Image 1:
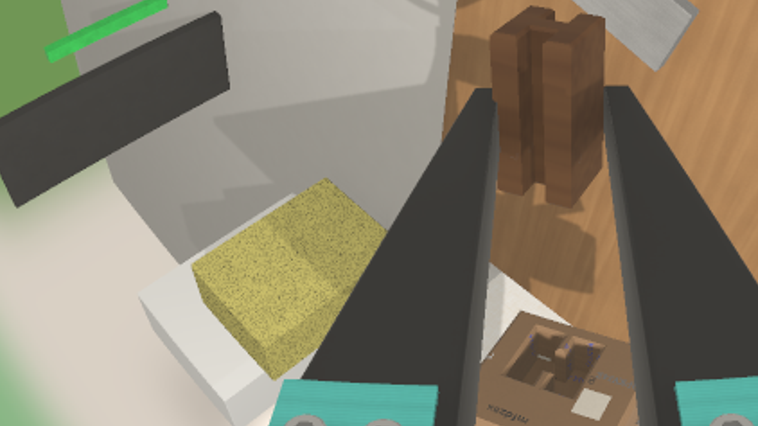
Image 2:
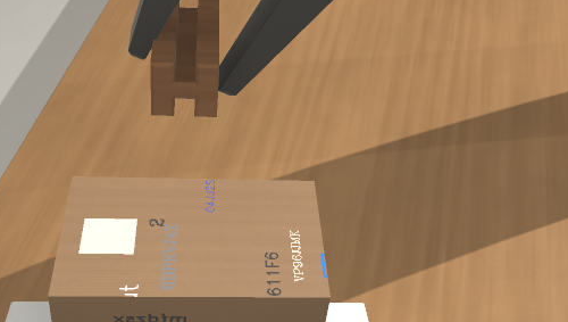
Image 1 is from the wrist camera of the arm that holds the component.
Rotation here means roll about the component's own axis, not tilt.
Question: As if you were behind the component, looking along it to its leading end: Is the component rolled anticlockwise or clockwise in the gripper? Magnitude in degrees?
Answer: Clockwise, 25.4 degrees

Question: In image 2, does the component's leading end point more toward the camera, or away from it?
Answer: Toward
